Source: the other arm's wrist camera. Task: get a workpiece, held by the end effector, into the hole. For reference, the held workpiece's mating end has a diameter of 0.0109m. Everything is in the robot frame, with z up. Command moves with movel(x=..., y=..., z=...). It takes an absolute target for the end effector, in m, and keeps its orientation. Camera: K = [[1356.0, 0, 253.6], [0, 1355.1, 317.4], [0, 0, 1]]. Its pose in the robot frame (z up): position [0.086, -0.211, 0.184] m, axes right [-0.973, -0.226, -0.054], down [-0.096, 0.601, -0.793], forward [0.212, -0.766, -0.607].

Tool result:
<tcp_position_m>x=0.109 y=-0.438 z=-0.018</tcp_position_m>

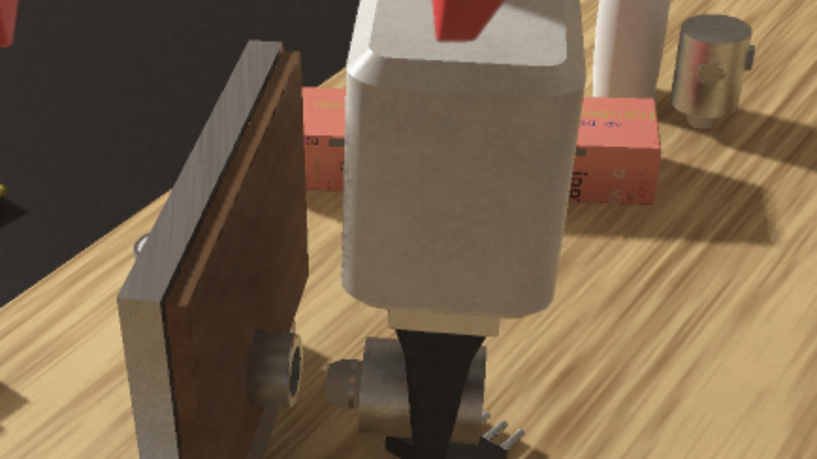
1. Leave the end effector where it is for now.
movel(x=0.109, y=-0.438, z=-0.018)
